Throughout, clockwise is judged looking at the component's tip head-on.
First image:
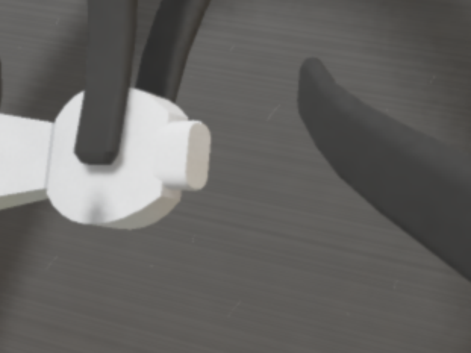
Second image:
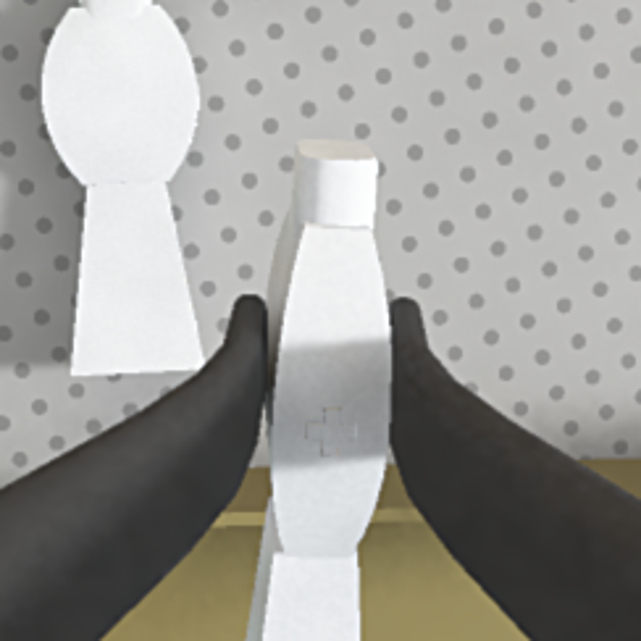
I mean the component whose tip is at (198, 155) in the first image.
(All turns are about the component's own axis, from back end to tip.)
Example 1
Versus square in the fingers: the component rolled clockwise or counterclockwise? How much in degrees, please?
Counterclockwise, 4°

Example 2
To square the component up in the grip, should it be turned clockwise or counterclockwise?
Clockwise
